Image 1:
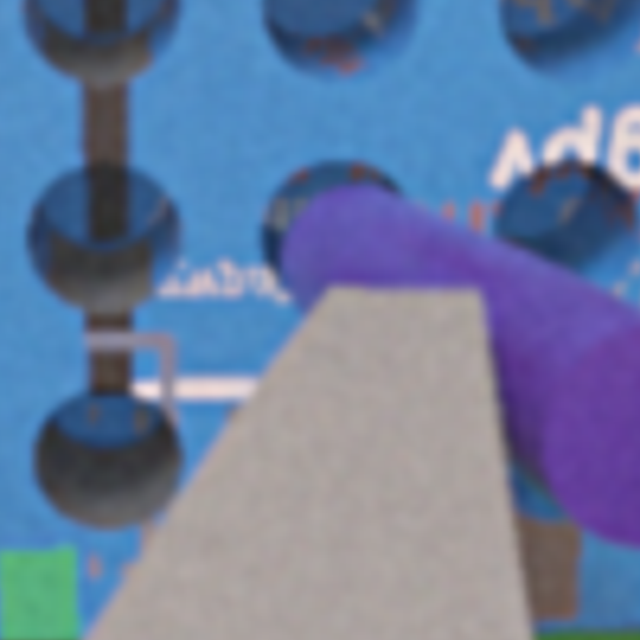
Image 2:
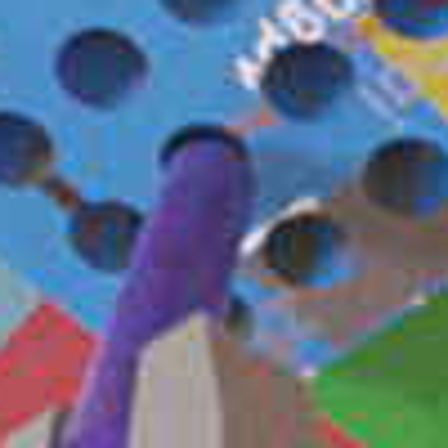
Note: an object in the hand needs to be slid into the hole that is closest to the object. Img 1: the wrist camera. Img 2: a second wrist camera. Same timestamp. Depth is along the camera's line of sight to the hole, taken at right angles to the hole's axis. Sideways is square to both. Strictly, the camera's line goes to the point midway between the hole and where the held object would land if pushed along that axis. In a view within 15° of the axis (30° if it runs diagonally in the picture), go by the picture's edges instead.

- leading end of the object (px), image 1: (357, 261)
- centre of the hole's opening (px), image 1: (338, 235)
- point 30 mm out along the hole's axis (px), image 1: (390, 371)
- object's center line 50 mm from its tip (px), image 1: (622, 419)
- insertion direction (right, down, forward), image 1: [-0.06, -0.33, 0.94]
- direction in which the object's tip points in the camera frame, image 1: [-0.20, -0.21, 0.96]
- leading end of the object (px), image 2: (209, 187)
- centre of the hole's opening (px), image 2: (206, 163)
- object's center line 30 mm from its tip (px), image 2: (164, 328)
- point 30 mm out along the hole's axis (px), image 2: (159, 344)
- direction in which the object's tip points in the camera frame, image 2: [0.03, -0.46, 0.89]
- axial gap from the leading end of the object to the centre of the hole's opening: 4.6 mm
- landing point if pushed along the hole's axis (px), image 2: (216, 162)
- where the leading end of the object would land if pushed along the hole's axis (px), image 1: (350, 244)
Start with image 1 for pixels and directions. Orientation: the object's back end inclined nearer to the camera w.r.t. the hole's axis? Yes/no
yes
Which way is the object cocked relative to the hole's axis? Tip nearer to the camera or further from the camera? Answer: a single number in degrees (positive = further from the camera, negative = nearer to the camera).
3
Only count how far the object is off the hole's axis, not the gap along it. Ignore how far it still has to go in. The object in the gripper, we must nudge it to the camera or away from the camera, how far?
To the camera, 0.9 mm.
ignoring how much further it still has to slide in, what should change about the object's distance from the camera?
make it closer
